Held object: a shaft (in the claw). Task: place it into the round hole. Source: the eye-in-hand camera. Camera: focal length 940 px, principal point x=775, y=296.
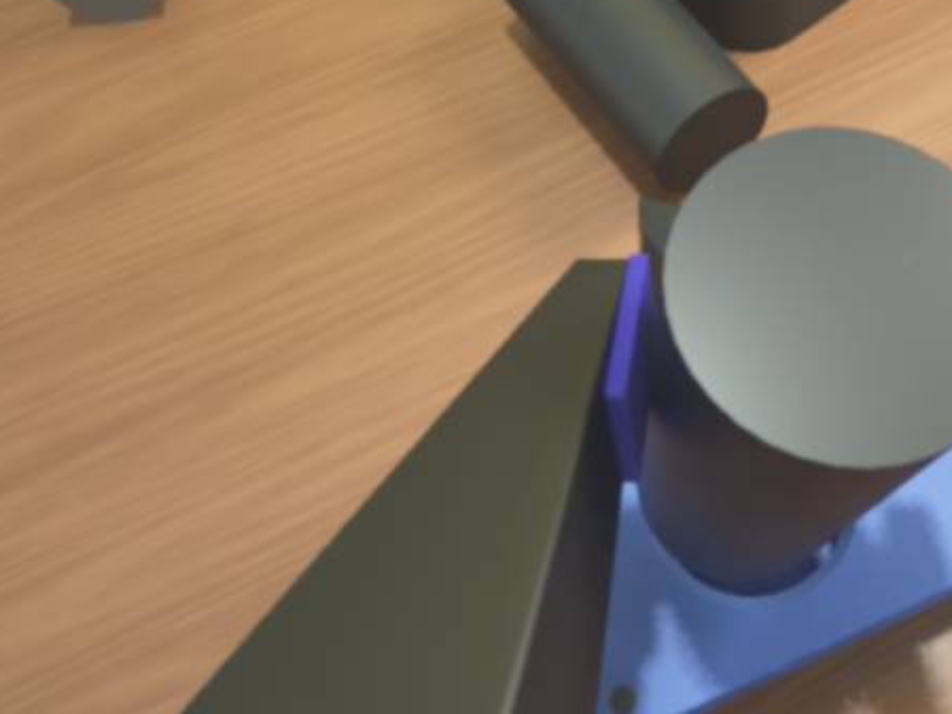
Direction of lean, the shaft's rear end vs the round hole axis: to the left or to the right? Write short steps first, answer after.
Bottom at x=741, y=474
50 mm back along its center line: x=805, y=363
If it were straight, that would be at x=725, y=362
The difference has a component of 79.9 px to the right
At about 9.61 px/mm, that's 79.9 / 9.61 = 8.3 mm
Its rear end leans asin(8.3 / 50) = 10° that way, so its bottom points to the left
Answer: Right
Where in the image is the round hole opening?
x=751, y=497
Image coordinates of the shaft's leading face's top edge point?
x=742, y=375
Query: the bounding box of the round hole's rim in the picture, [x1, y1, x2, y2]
[656, 405, 846, 595]
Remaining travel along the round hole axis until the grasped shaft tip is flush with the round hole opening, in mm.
Can't tell exactly when looking along the axis: probably 6 to 23 mm. A side view would help.
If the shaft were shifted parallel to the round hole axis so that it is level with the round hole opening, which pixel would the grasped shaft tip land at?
x=745, y=500
